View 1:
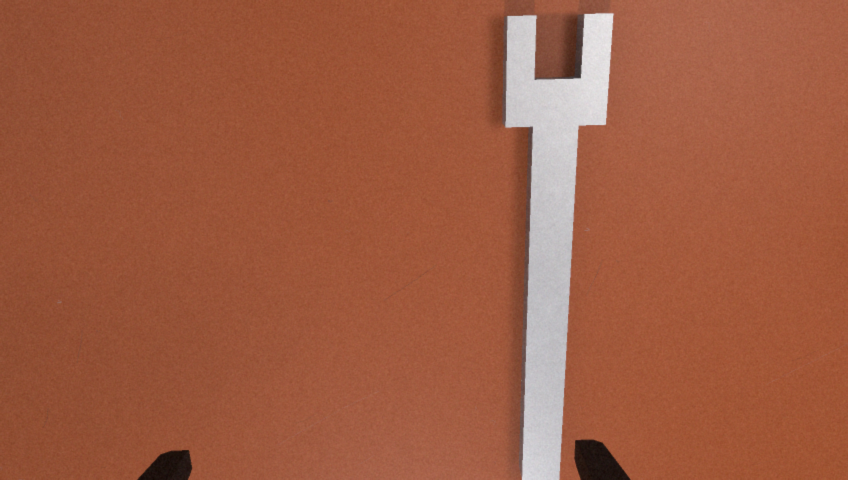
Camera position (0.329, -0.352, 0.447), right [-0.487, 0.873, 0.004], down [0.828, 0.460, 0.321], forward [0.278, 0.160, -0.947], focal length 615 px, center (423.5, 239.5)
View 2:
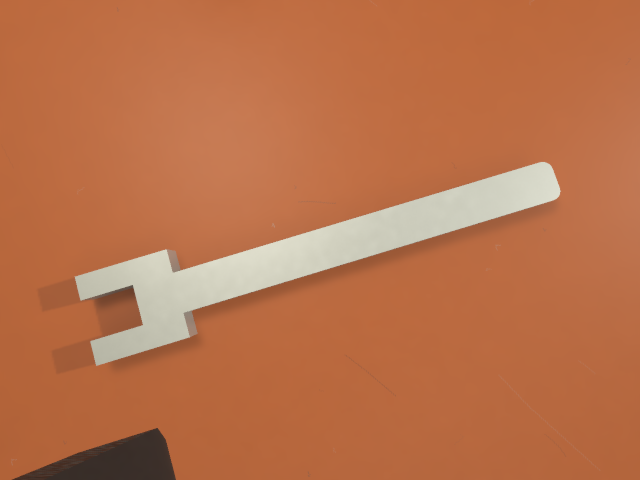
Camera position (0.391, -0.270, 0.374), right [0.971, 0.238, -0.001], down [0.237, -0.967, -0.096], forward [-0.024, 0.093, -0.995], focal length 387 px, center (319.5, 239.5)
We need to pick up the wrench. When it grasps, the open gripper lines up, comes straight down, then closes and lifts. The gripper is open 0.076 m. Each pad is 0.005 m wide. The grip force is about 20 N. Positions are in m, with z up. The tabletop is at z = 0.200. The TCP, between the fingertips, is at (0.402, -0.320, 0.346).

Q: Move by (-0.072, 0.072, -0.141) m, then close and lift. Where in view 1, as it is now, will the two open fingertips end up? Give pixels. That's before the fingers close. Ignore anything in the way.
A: (551, 169) and (741, 164)

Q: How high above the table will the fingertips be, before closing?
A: 0.005 m

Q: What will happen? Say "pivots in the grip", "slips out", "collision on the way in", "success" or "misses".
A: collision on the way in
